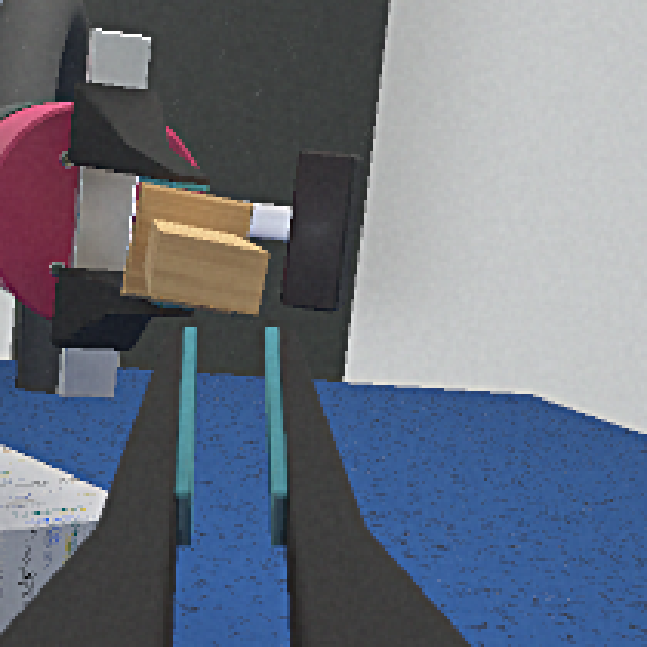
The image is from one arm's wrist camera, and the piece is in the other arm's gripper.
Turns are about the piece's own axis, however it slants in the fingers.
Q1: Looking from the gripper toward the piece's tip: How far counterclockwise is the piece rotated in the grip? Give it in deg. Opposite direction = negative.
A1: 5
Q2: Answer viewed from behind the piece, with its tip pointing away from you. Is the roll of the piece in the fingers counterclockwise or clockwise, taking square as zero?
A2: counterclockwise
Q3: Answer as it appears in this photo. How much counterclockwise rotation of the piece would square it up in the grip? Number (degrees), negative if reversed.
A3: 5
